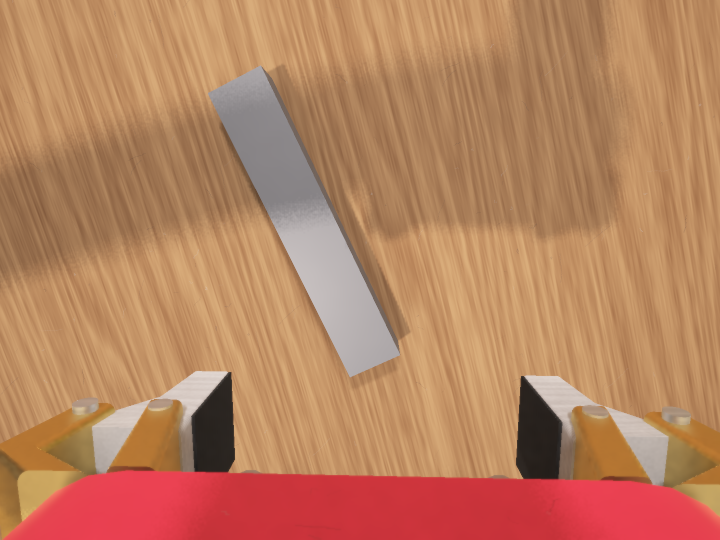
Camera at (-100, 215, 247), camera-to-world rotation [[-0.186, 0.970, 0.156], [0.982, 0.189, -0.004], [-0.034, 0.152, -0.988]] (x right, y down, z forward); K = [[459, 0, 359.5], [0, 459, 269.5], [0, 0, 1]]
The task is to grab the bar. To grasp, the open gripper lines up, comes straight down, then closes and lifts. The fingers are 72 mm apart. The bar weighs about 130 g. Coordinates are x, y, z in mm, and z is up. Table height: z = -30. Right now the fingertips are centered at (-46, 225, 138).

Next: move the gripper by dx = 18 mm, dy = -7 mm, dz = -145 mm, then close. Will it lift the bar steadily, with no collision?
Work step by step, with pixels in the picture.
Open fingertips: (294, 324) and (420, 326)
Their height above the table: 23 mm
Way in: clear.
The fingers overlap it by 4 mm from their tips.
Width at the pads: 46 mm
Once gripped, the pads press on it head-on.
Weight: about 130 g
Center of mass: (310, 227), 62 mm horizontally from the middle of where it's gripped
The pads can hold that.
Answer: Yes
